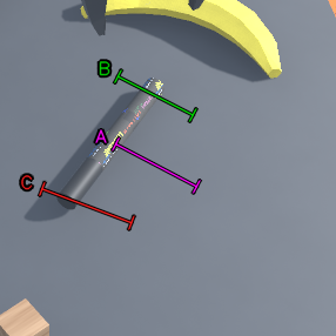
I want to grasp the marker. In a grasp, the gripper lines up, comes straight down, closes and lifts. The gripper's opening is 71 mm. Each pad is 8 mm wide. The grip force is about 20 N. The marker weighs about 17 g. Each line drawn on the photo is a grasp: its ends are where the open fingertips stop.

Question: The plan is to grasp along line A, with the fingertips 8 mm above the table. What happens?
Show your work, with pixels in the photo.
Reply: Open fingertips: [115, 144] and [196, 186]
Way in: a finger hits the marker at [110, 137].
Answer: A finger hits the marker on the way in.
